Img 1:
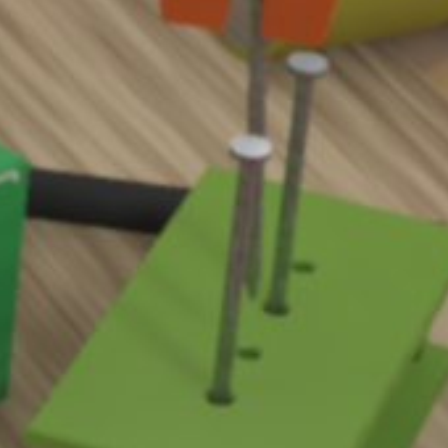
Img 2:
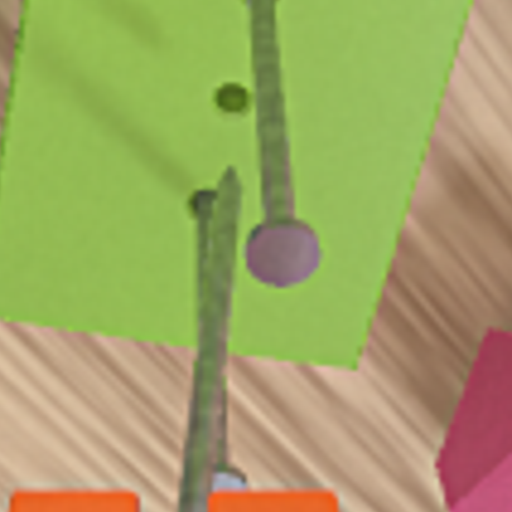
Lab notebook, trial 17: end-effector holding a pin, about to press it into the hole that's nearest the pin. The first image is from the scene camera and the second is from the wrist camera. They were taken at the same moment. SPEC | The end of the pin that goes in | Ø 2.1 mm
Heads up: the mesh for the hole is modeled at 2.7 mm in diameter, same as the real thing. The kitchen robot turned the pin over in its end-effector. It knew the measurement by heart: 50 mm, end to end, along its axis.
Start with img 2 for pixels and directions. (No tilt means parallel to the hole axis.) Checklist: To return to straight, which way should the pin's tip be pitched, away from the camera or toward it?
The tip should be pitched 2.0° toward the camera.

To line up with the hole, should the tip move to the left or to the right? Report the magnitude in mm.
Right, 0.3 mm

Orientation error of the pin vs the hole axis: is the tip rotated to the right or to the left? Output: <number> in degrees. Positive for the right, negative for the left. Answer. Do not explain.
+4.9

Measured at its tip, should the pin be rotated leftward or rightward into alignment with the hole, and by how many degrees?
Leftward, 4.9°
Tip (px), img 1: (251, 301)
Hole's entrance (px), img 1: (248, 351)
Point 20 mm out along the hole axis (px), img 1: (267, 203)
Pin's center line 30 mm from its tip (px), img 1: (258, 65)
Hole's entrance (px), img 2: (232, 101)
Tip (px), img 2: (231, 166)
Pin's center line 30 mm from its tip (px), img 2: (202, 433)
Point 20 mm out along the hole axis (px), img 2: (240, 258)
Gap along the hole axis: 7.4 mm
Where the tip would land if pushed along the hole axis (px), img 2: (228, 112)
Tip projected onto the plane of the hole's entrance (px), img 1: (244, 356)

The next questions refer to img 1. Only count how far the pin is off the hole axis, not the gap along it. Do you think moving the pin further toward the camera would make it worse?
Yes

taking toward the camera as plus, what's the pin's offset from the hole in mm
+1.0 mm
